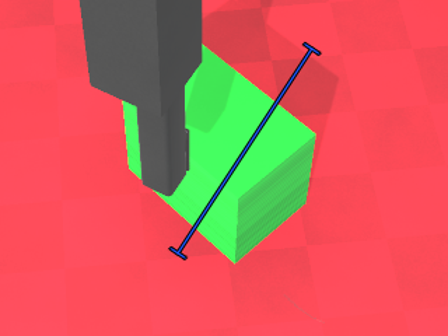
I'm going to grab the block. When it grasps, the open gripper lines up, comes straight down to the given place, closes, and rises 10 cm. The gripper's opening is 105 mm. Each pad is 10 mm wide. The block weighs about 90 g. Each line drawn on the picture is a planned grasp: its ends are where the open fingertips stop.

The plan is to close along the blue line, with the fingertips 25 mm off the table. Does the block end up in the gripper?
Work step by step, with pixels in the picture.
Open fingertips: (177, 253) and (311, 48)
Way in: clear.
The fingers overlap it by 19 mm from their tips.
Width at the pads: 39 mm
Once gripped, the pads press on it about 10° from head-on.
Weight: about 90 g
Center of mass: (217, 152), 10 mm horizontally from the middle of where it's gripped
The pads can hold that.
Answer: Yes
